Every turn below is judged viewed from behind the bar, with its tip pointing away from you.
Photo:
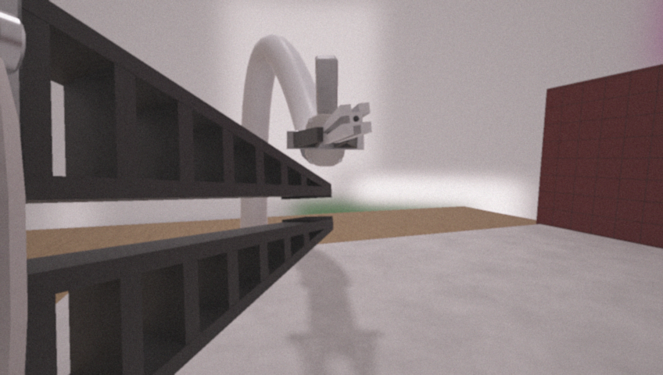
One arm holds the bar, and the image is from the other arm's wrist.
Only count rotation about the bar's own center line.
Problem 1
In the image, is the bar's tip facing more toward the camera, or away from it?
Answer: toward
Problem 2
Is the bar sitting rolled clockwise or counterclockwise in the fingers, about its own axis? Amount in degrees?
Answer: 7° clockwise
